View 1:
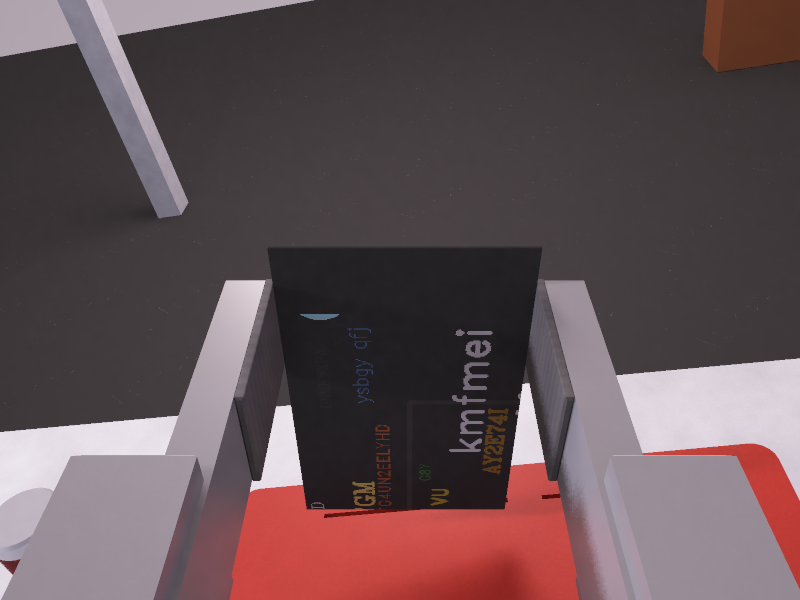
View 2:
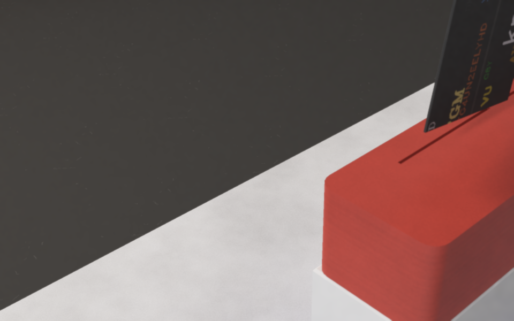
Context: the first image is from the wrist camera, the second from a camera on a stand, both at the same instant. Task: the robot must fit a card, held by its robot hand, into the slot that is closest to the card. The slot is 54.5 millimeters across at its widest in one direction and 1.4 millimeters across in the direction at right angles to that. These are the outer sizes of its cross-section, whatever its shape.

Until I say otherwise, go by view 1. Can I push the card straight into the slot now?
Not yet. Tilt the card's top 10 deg to the left and 3 deg further from the camera, pivoting on its bottom. Move the card 2.4 mm to the right and 7.5 mm further from the camera. Then push it straight in.
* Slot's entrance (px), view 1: (414, 508)
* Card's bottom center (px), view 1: (405, 508)
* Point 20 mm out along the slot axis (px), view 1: (401, 465)
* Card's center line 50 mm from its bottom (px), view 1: (405, 377)
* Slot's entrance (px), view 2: (446, 133)
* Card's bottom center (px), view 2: (468, 115)
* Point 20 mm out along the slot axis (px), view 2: (452, 85)
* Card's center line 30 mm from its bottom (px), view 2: (489, 33)
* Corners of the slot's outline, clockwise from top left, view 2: (399, 161), (486, 107), (489, 109), (402, 162)
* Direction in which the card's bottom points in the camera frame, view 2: [-0.11, 0.88, 0.46]
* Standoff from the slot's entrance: 11.4 mm
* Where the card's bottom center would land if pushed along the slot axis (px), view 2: (464, 142)
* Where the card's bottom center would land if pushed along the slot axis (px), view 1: (412, 532)

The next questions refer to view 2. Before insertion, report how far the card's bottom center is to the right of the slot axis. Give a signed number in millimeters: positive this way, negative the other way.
+6.6

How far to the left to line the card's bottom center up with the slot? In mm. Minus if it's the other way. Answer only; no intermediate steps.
+6.6
